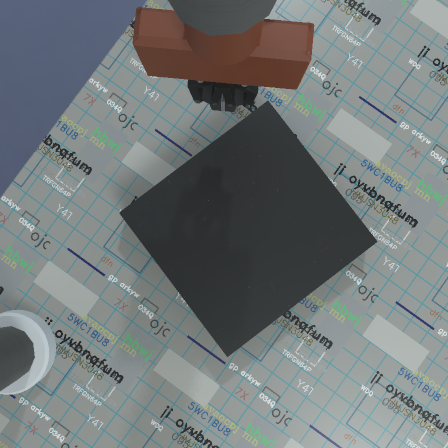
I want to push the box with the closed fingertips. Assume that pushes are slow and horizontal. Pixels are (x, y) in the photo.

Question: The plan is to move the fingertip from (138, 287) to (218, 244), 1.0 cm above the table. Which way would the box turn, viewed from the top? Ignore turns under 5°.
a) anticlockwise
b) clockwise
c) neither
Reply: c
